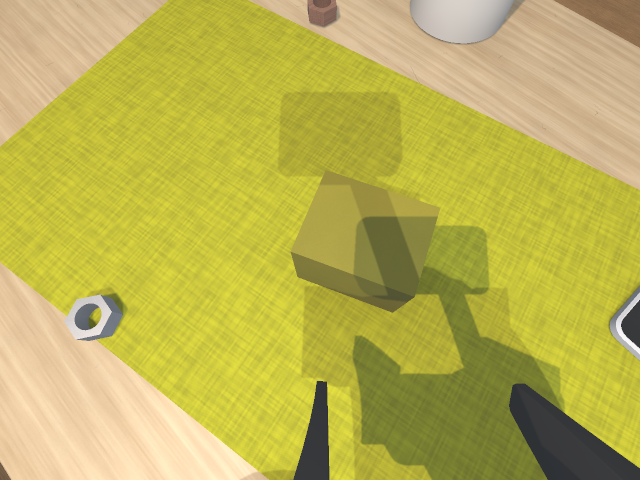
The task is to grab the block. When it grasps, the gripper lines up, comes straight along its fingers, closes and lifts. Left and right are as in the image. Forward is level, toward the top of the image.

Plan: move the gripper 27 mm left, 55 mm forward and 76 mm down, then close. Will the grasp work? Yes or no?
No

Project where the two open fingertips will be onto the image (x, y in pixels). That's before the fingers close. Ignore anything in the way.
(283, 293) and (394, 294)
